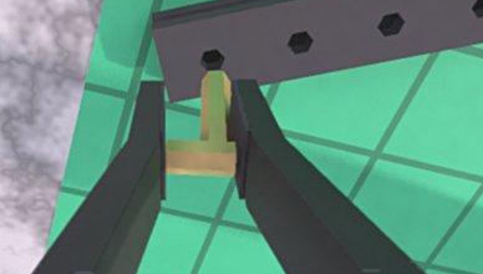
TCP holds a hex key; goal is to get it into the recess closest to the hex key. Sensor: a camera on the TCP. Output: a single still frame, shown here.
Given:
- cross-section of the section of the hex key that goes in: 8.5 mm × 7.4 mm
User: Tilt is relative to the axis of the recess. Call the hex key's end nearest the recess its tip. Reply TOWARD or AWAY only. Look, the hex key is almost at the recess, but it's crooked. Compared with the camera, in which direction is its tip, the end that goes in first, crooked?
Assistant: TOWARD
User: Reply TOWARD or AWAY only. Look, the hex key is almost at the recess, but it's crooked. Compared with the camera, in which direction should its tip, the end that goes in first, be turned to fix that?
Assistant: AWAY
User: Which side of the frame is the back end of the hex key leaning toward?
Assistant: Left
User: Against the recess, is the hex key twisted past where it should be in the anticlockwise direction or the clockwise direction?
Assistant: clockwise
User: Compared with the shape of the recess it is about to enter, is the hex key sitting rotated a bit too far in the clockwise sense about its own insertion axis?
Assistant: Yes
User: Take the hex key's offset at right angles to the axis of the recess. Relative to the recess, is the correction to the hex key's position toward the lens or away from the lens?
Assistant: Away from the lens
